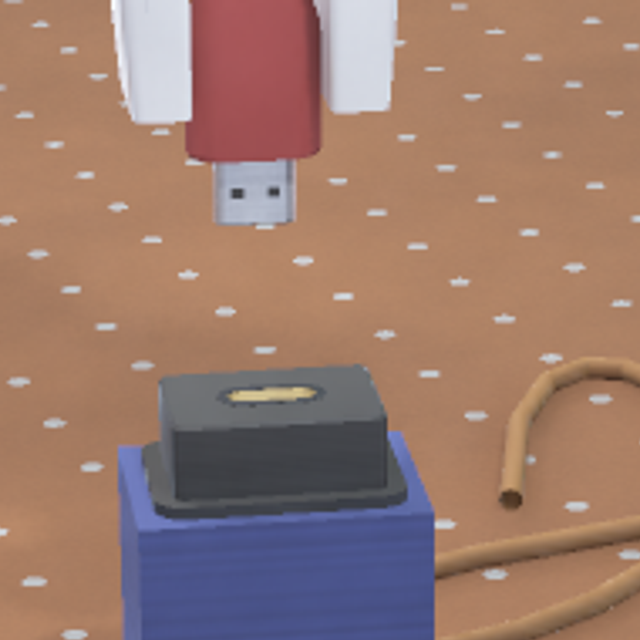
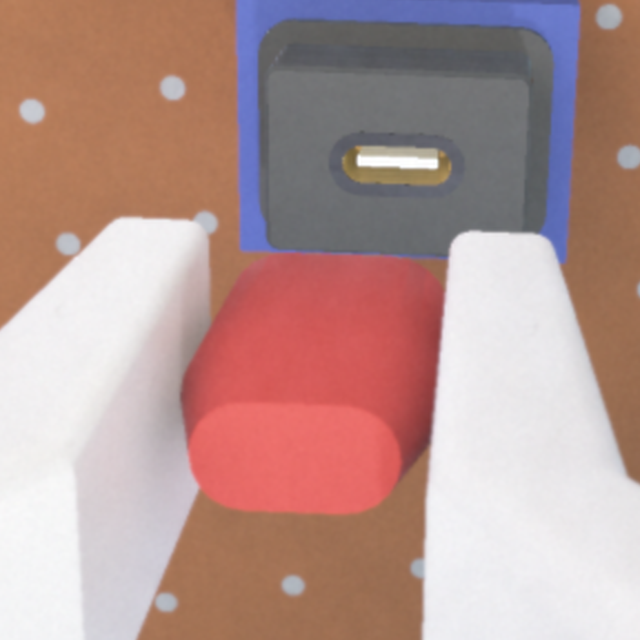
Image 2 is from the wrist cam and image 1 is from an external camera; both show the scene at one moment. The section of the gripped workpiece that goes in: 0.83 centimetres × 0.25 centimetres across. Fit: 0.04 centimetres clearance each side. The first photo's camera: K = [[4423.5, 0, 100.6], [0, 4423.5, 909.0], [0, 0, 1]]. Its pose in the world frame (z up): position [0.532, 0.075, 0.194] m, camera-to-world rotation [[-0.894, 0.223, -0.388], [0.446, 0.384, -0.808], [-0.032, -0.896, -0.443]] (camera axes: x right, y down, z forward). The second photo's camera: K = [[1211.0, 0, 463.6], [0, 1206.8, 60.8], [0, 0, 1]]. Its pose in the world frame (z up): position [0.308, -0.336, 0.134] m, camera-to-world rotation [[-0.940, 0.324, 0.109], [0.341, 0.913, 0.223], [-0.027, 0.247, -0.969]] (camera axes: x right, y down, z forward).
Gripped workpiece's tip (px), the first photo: (254, 222)
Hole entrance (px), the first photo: (271, 394)
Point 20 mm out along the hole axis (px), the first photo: (268, 208)
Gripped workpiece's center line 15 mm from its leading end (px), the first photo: (252, 74)
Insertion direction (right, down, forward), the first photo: [0.03, 0.90, 0.44]
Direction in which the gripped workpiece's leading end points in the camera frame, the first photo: [0.03, 0.93, 0.38]
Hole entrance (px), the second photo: (396, 165)
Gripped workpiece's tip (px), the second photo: (351, 270)
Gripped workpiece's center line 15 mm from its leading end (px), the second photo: (323, 362)
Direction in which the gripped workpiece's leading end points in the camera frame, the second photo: [0.01, -0.18, 0.98]
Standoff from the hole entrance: 18.9 mm
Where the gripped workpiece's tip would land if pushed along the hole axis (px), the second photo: (378, 176)
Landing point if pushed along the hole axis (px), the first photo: (257, 399)

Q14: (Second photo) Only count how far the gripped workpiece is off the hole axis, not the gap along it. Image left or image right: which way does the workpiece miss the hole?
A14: Image left

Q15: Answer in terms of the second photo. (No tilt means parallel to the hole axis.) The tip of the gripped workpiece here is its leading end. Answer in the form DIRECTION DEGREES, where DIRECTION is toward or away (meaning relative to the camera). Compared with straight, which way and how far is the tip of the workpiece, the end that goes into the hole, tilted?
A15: away 4

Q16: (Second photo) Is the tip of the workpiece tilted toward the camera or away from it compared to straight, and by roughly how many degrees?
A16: Away from the camera, 4°

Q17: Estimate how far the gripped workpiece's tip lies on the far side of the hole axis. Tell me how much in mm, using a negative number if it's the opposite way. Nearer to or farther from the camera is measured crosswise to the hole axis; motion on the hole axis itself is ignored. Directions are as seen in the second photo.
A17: 1.4

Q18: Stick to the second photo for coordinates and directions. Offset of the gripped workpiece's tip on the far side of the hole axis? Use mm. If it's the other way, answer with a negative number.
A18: 1.4
